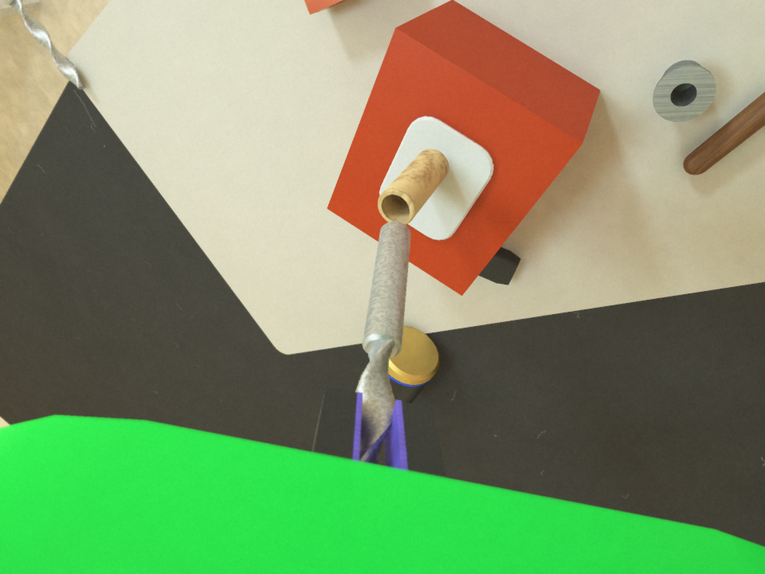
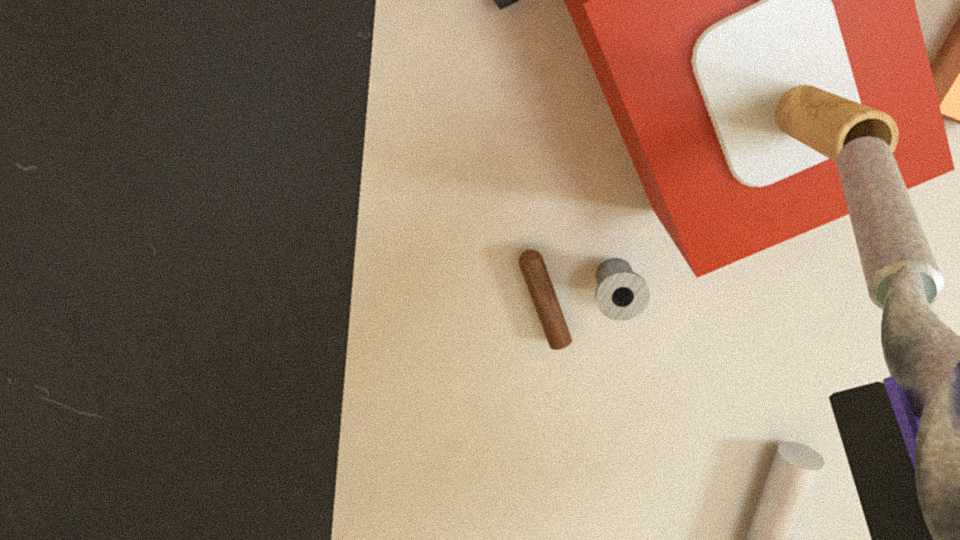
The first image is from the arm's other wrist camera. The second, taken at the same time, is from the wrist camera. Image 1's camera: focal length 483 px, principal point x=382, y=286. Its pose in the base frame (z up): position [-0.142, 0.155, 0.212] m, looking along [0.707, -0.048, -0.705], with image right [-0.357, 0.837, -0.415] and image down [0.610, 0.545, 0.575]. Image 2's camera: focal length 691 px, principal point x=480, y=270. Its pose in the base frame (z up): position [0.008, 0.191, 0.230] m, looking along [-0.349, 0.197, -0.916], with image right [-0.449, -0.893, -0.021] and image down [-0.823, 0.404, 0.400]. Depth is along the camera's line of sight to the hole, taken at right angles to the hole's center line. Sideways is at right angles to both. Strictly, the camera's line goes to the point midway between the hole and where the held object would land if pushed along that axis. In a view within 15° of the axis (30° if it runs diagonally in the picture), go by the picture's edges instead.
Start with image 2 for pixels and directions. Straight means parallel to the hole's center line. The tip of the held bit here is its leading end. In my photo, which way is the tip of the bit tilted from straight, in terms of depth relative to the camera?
Away from the camera

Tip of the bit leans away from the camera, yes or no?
Yes

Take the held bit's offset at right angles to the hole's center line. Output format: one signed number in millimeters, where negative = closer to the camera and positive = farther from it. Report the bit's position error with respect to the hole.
-3.6

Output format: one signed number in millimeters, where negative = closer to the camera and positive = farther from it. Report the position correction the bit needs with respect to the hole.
3.6

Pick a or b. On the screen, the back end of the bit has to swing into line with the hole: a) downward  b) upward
b
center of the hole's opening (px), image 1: x=395, y=208
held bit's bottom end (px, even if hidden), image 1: x=395, y=232
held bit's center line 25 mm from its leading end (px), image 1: x=388, y=291
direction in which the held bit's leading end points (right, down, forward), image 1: [0.09, -0.69, 0.71]
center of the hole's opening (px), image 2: x=867, y=142
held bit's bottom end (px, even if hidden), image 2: x=863, y=157
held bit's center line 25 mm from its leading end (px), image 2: x=884, y=223
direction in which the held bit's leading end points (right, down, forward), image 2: [0.30, -0.55, 0.78]
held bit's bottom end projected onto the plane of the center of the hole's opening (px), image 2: x=843, y=147
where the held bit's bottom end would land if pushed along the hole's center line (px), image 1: x=406, y=218
